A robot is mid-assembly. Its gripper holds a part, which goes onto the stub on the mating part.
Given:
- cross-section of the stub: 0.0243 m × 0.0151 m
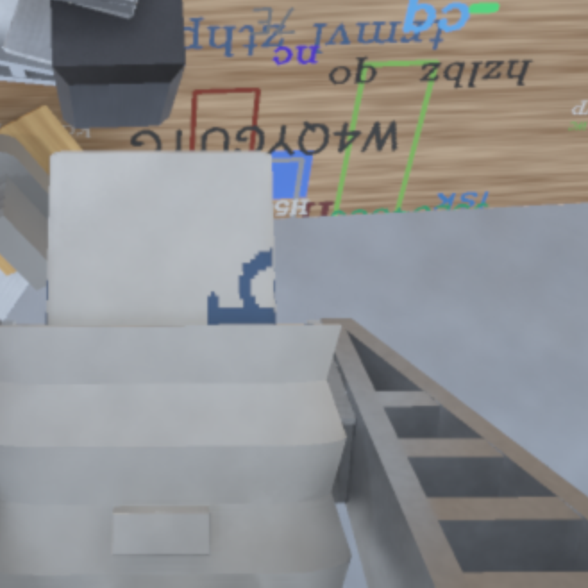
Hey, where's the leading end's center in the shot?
[161, 178]
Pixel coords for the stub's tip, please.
[118, 107]
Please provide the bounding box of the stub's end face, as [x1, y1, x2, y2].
[68, 82, 170, 128]
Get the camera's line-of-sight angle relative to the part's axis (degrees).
80
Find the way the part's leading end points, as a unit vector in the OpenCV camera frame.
[0.00, -0.98, 0.20]
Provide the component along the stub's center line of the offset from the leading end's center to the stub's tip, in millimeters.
10.7
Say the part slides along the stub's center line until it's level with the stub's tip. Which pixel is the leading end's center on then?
[156, 88]
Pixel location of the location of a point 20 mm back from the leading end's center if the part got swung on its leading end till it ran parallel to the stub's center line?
[169, 357]
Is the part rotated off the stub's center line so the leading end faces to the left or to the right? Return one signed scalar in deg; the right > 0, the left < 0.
3
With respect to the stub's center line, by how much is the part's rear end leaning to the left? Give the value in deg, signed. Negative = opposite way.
3
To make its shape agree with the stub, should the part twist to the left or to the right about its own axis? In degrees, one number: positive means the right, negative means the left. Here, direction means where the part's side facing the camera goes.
4
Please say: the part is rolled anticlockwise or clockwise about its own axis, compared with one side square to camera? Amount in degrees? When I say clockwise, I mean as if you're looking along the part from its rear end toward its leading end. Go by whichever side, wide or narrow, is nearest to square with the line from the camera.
0°
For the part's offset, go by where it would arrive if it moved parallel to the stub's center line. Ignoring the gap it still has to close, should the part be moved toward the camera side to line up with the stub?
No
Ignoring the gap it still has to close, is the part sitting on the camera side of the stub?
Yes
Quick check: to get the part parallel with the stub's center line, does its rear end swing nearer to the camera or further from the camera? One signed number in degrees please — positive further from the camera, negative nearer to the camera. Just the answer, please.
0
